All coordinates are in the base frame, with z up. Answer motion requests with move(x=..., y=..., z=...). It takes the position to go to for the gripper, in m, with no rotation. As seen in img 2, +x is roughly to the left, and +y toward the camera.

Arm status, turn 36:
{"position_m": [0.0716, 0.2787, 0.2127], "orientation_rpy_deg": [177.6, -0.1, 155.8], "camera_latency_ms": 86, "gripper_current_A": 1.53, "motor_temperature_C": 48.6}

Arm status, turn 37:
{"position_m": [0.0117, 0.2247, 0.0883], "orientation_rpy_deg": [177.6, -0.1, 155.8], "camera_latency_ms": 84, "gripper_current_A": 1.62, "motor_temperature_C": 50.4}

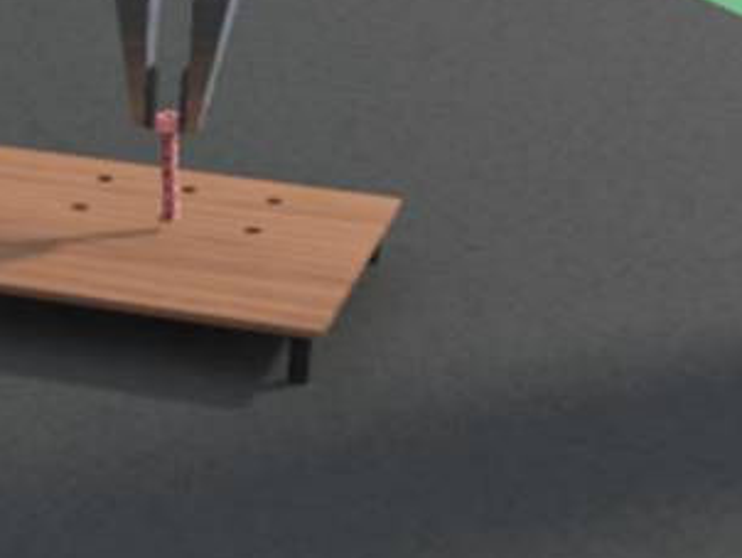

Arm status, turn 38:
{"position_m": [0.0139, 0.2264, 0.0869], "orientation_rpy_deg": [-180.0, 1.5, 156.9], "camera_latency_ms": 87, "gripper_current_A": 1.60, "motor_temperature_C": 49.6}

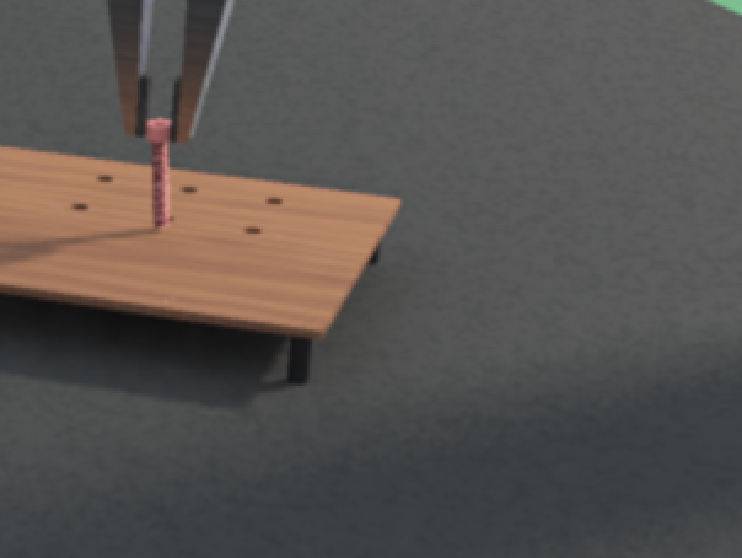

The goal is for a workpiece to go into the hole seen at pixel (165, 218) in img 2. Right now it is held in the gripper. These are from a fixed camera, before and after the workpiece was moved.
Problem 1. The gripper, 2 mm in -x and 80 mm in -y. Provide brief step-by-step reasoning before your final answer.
Now at [0.0139, 0.2264, 0.0869]
Move by [-0.0020, -0.0800, 0.0000]
x: 0.0139 - 0.0020 = 0.0119
y: 0.2264 - 0.0800 = 0.1464
z: 0.0869 + 0.0000 = 0.0869
So: move(x=0.0119, y=0.1464, z=0.0869)
